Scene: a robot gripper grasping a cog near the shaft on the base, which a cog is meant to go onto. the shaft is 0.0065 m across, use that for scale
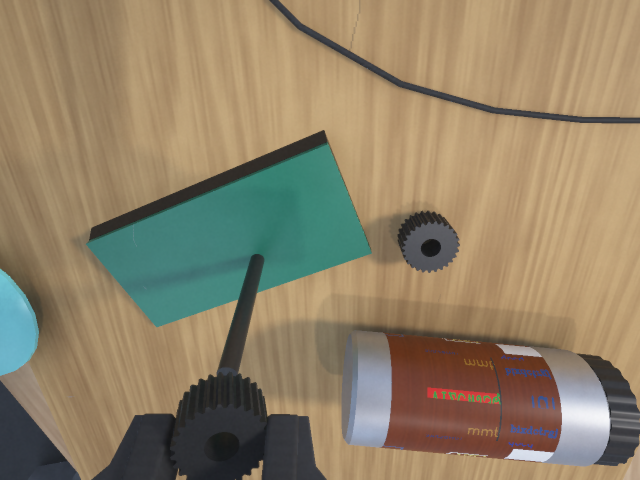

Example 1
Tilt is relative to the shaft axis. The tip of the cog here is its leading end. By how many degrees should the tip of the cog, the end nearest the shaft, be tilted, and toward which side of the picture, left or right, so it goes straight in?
9° to the right

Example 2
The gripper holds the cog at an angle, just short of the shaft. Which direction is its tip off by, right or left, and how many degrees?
Left, 9 degrees

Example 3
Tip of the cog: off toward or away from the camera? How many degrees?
Away, 19°

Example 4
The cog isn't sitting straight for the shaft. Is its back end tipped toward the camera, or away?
Toward

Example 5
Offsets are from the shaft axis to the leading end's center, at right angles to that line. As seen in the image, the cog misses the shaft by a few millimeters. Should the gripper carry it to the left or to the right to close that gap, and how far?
To the left, 1.3 mm
